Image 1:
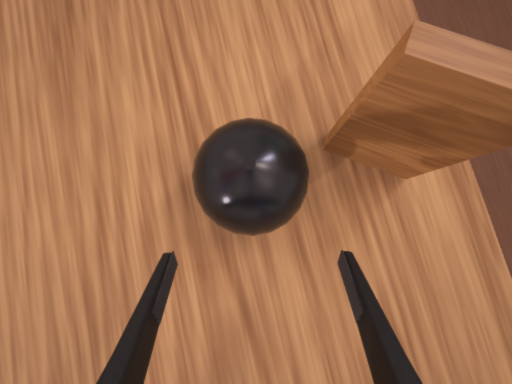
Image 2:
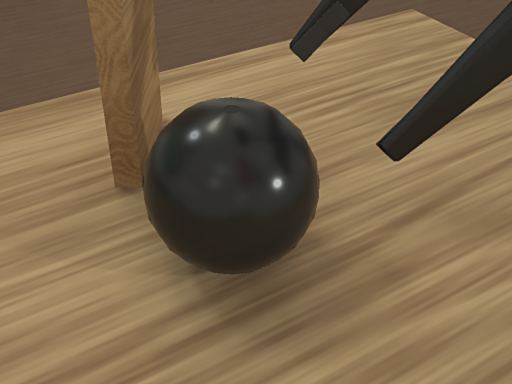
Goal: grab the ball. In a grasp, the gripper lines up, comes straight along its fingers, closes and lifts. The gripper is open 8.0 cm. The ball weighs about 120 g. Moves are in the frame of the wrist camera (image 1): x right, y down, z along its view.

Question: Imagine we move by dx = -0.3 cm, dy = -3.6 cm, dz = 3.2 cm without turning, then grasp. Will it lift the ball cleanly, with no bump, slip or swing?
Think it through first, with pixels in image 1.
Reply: Open fingertips: (187, 186) and (317, 185)
Their height above the table: 4.2 cm
Way in: clear.
The fingers overlap it by 2.8 cm from their tips.
Width at the pads: 6.9 cm
Once gripped, the pads press on it about 15° from head-on.
Weight: about 120 g
Center of mass: (250, 177)
The pads can hold that.
Answer: Yes
